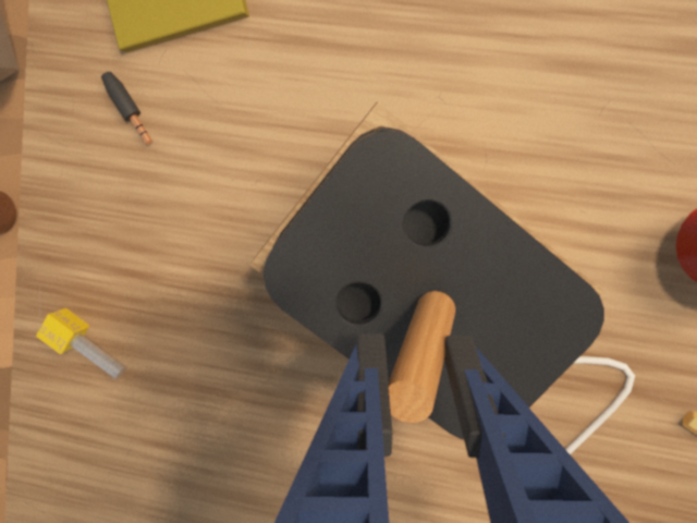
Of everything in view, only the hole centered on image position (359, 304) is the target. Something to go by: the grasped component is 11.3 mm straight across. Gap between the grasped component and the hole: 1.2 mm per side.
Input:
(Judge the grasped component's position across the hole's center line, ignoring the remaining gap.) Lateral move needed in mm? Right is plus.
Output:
-22.7 mm

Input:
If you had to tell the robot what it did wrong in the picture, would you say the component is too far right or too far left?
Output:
I'd say it's too far right.

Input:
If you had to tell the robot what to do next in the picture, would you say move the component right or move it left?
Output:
I'd say move it left.

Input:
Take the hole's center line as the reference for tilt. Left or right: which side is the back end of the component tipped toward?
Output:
Left

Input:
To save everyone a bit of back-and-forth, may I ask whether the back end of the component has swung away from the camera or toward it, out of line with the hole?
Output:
Away

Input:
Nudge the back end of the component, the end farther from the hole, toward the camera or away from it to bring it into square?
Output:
Toward the camera

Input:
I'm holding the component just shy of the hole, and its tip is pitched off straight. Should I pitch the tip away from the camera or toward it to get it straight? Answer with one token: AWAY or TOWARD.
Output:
AWAY
